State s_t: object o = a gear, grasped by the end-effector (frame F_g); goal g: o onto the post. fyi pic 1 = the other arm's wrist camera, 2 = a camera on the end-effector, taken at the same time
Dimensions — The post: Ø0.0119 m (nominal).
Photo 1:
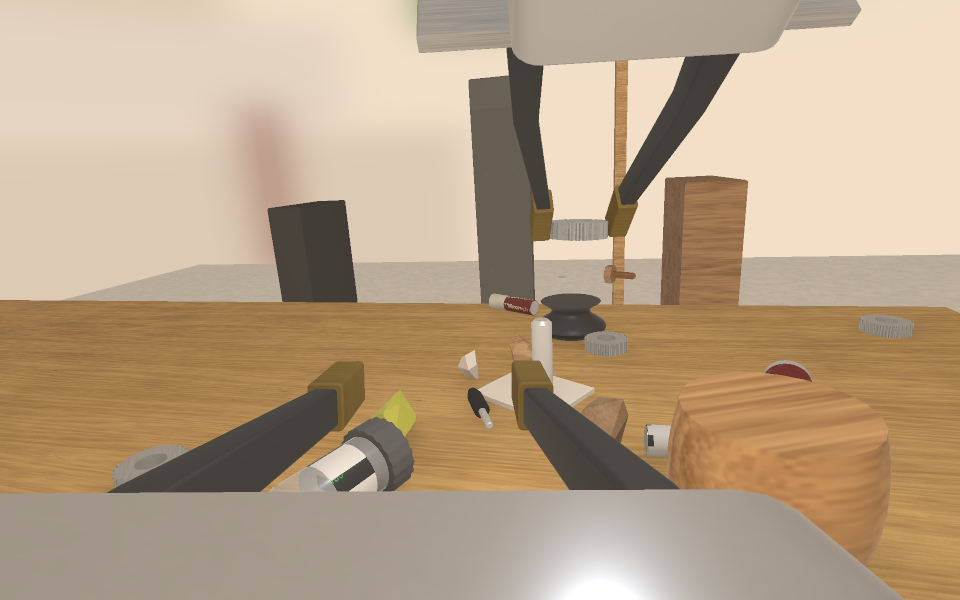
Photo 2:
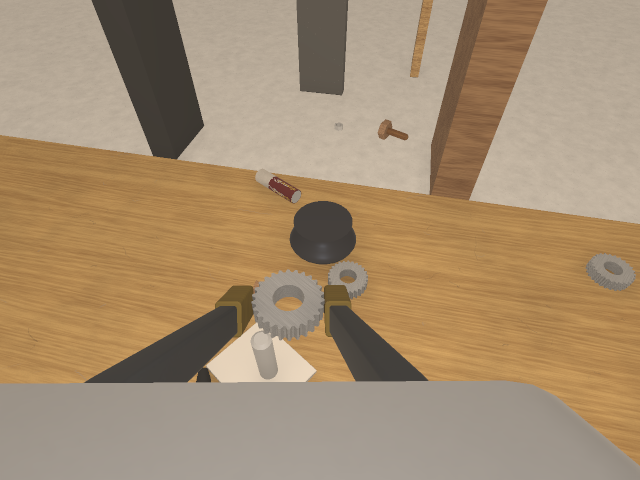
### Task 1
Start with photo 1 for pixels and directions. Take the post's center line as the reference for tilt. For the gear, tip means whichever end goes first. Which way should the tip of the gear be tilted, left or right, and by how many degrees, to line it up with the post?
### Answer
Right, 2 degrees
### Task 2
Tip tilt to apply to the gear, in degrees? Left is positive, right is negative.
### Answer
-2°
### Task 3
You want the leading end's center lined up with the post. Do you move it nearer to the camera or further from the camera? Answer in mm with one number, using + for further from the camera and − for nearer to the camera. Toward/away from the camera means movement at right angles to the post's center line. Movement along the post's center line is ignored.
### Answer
8
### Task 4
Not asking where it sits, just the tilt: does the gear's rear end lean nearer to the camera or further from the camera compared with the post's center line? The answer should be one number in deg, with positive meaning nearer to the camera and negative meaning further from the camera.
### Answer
-2
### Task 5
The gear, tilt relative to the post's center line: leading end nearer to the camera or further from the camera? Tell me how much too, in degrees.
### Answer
2° nearer
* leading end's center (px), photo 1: [577, 237]
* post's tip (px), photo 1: [541, 319]
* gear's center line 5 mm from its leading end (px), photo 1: [577, 228]
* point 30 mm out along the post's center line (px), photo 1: [540, 268]
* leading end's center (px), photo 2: [288, 309]
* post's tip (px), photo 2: [260, 338]
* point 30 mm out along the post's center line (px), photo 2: [253, 309]
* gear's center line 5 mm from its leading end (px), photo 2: [288, 302]
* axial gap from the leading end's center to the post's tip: 47 mm
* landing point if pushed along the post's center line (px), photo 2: [294, 356]
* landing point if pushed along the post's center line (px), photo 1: [578, 323]
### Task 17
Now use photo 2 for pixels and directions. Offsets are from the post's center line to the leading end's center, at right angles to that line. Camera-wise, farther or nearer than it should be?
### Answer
Nearer
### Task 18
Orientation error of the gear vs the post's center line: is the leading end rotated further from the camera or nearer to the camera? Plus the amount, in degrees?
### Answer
1° nearer
